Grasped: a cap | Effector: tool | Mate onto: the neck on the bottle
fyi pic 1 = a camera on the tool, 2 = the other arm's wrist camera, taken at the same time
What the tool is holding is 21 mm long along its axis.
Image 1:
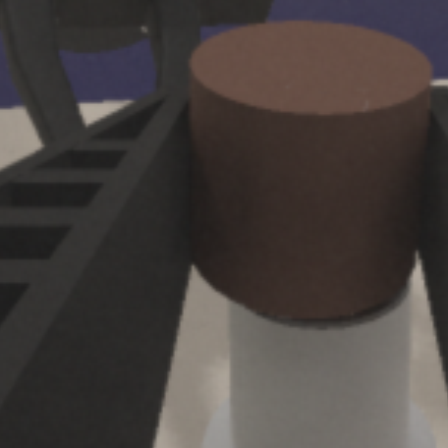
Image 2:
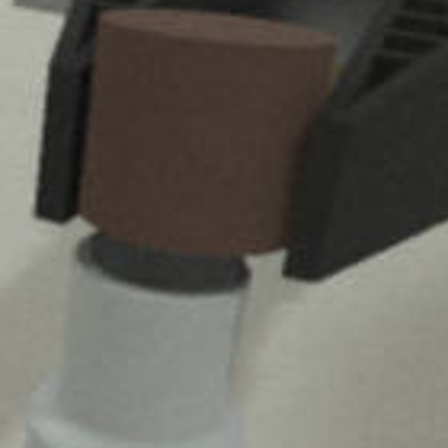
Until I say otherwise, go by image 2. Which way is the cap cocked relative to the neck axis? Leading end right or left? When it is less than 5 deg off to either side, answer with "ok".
ok

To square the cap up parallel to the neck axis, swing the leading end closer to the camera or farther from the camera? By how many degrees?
6 deg farther

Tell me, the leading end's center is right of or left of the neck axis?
Right
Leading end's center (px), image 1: (303, 242)
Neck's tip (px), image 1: (319, 270)
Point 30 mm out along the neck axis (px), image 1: (320, 11)
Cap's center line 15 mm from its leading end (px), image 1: (308, 117)
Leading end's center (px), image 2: (187, 222)
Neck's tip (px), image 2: (162, 259)
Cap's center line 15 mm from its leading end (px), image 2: (208, 88)
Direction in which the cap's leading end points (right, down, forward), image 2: [-0.08, 0.90, 0.43]
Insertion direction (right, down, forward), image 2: [-0.08, 0.85, 0.52]
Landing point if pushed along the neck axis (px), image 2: (182, 257)
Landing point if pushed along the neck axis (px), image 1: (303, 278)

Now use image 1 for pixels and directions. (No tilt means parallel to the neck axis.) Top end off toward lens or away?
toward

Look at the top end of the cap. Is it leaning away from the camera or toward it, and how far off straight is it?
Toward the camera, 6 degrees
